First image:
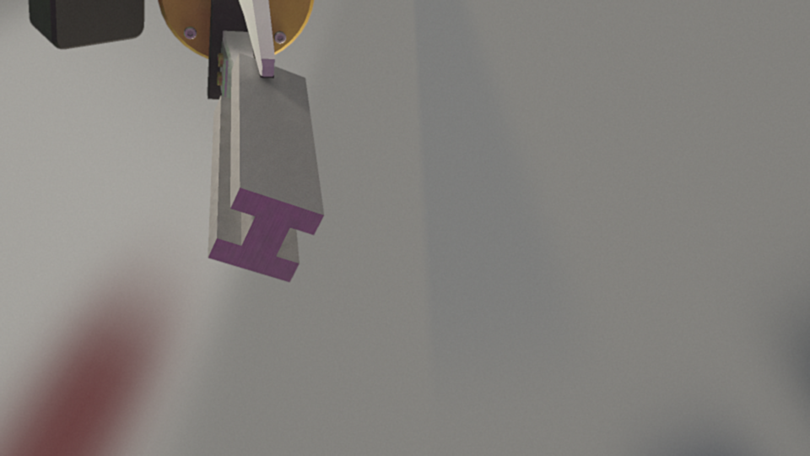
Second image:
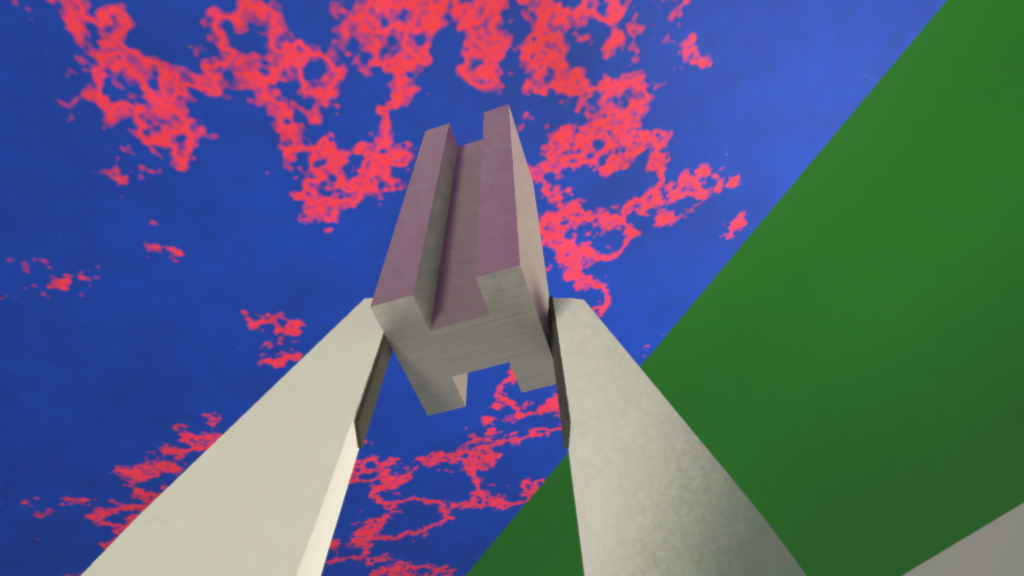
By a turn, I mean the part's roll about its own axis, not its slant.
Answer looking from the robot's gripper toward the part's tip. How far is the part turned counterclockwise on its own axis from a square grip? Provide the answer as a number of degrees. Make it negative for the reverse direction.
18
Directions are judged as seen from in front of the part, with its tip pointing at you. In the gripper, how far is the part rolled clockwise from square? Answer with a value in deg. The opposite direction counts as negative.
18
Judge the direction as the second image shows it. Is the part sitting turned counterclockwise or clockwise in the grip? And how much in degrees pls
18° counterclockwise
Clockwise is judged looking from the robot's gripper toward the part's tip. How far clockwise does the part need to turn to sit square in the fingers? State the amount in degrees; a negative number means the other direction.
18
